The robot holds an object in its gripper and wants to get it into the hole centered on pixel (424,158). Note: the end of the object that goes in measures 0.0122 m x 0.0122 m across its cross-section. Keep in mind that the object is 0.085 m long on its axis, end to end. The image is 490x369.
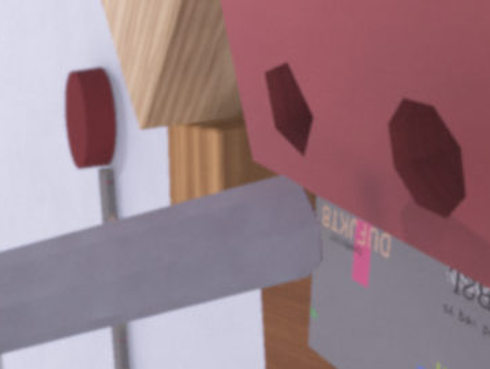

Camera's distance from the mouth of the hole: 11.0 cm

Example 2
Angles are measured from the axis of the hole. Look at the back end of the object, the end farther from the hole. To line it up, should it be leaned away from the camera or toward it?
Away

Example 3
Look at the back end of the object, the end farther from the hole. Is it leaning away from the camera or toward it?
Toward it
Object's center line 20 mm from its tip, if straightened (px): [138, 278]
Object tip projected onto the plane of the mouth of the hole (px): [376, 198]

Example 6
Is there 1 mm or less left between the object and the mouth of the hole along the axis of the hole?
No
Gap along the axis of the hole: 9.4 mm

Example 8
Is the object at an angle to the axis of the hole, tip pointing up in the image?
No

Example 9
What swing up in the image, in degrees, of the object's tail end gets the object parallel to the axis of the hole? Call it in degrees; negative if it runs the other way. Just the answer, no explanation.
-4

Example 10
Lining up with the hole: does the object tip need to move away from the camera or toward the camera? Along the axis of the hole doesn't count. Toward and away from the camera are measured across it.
Toward
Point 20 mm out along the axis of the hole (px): [235, 222]

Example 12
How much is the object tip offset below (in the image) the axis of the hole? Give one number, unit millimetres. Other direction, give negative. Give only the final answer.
2.6

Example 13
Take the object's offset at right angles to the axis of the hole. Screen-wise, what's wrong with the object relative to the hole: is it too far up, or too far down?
It's too far down on the screen.
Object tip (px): [297, 225]
